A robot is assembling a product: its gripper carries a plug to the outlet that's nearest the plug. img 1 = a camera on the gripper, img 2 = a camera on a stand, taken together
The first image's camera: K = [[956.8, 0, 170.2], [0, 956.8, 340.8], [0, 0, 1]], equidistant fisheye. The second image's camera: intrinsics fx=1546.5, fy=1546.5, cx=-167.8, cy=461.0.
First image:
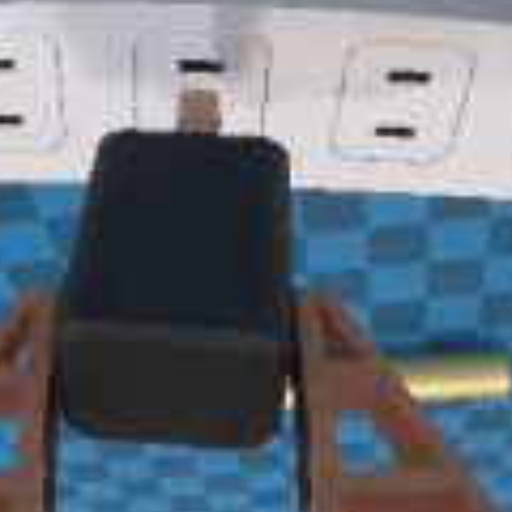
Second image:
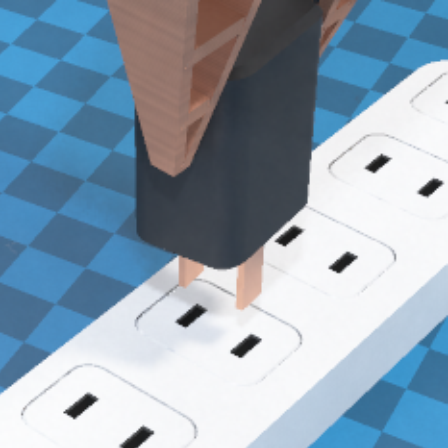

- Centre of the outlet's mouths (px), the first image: [200, 95]
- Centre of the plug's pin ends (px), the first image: [200, 125]
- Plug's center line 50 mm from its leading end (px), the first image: [173, 356]
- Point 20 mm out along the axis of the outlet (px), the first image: [200, 178]
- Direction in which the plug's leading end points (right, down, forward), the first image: [0.09, -0.74, 0.67]
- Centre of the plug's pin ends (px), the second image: [219, 290]
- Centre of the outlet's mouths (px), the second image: [218, 330]
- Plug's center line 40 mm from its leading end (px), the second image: [225, 108]
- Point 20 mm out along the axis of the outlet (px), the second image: [236, 249]
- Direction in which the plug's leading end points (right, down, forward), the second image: [0.15, 0.71, 0.69]
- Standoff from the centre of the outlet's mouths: 0.92 cm
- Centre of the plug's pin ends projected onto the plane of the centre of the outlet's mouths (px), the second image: [211, 327]
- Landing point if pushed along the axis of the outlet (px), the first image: [200, 88]
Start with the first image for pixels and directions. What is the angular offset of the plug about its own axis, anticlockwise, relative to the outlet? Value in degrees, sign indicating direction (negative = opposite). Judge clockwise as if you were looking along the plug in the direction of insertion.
1
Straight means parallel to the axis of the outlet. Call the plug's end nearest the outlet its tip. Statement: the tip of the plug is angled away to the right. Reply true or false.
true
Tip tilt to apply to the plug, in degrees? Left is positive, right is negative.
+4°
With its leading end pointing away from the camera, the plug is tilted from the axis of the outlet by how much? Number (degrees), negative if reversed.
7
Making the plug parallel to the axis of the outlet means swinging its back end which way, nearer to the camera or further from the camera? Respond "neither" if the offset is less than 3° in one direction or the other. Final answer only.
Further
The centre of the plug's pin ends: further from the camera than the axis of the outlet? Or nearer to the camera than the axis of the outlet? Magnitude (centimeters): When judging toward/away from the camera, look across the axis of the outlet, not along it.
Nearer, 0.16 cm
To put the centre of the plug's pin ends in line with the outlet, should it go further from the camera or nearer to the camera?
Further
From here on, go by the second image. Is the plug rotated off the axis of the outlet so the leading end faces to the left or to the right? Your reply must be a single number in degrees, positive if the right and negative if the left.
8
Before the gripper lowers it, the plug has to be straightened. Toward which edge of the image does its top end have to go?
Right
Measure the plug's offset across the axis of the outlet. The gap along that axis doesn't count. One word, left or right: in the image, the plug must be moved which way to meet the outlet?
right
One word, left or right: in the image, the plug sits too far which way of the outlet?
left
